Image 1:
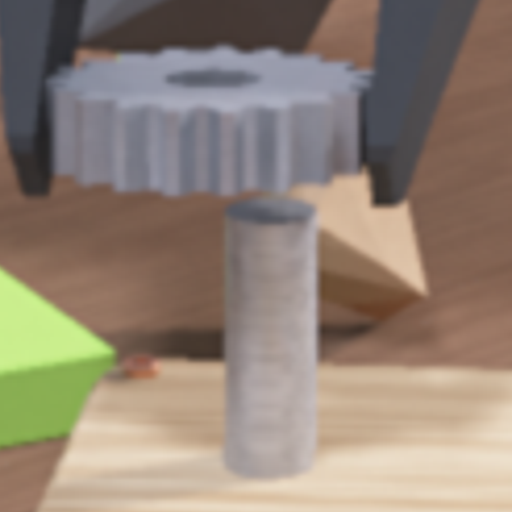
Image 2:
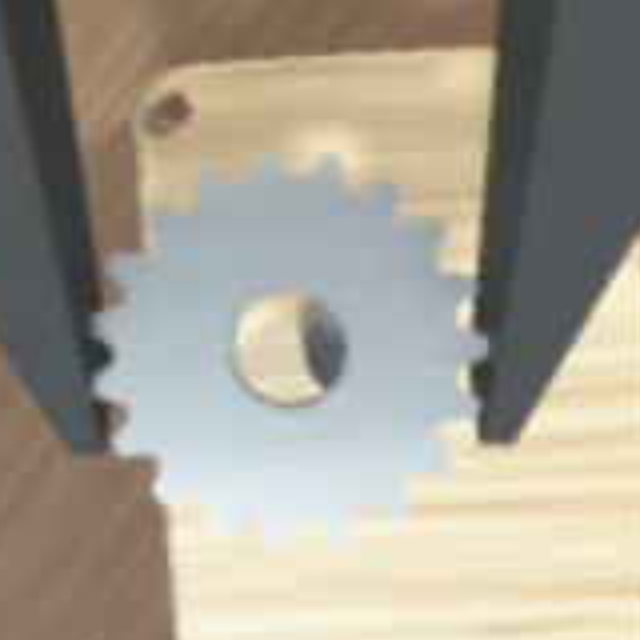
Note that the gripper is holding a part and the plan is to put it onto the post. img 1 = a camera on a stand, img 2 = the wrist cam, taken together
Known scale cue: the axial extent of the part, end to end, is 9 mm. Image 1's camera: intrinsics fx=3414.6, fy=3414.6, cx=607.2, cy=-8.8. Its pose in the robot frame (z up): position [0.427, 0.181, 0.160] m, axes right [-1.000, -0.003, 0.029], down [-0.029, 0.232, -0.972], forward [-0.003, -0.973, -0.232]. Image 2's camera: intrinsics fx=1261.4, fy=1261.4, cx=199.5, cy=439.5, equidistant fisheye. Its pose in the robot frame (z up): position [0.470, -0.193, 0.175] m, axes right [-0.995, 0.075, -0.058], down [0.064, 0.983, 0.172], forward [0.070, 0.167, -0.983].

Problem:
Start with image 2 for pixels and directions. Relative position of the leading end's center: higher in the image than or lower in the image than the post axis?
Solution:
higher
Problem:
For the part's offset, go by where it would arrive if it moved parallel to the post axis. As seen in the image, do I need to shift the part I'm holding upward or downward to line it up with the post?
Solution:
downward
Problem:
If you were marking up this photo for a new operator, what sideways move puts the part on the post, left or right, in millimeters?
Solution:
Right, 7 mm
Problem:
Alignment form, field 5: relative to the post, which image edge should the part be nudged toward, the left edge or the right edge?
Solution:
Right edge
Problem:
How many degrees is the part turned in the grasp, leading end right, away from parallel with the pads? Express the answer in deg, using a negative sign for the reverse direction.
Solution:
0
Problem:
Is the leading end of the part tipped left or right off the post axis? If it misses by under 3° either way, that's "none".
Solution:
none
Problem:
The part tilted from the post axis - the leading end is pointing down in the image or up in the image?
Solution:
down
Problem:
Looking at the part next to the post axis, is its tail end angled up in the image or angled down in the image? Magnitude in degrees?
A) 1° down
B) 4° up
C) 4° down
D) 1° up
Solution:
B
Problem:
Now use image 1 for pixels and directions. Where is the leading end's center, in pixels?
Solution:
(212, 159)
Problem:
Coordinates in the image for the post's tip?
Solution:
(271, 210)
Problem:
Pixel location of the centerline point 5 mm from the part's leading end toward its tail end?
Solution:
(212, 115)
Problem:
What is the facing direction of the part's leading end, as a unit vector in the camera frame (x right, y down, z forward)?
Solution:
[-0.02, 0.99, 0.17]
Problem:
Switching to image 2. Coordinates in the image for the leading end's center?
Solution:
(288, 347)
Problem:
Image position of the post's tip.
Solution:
(354, 350)
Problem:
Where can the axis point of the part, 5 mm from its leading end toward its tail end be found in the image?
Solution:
(288, 348)
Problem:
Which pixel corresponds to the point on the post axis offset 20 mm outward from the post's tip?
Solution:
(368, 373)
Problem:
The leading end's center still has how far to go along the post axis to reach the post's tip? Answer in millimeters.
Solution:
5 mm
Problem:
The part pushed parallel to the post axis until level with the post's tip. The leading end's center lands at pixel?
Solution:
(288, 341)
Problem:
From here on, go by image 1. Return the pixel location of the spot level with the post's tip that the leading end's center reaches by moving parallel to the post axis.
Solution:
(212, 205)
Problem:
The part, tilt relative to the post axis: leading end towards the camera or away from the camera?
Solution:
towards
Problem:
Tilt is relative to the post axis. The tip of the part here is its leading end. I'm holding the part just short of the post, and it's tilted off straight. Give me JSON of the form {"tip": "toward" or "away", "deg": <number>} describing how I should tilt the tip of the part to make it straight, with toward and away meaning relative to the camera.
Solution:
{"tip": "away", "deg": 4}
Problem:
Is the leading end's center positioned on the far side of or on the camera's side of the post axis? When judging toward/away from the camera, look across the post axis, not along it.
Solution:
far side
